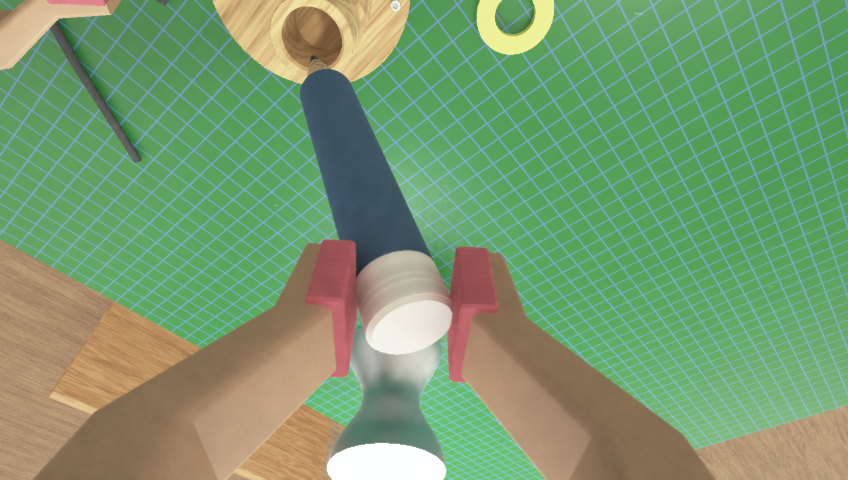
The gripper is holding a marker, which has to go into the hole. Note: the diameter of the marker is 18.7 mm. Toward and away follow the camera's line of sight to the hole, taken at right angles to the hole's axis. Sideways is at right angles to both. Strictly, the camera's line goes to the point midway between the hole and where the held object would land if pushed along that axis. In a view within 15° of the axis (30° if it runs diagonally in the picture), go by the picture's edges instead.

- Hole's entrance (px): [311, 39]
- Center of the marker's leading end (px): [313, 57]
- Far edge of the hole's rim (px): [297, 63]
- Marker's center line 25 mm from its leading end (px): [323, 84]
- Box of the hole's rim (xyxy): [280, 7, 341, 69]
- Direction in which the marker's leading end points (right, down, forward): [-0.31, -0.66, 0.68]
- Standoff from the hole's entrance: 15.4 mm
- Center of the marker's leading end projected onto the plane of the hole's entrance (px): [320, 45]
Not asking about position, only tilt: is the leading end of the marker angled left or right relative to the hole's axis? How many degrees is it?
17° left
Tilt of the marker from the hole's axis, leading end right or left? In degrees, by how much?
17° left
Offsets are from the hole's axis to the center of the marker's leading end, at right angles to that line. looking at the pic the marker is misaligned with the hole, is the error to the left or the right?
to the right
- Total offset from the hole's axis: 4.1 mm
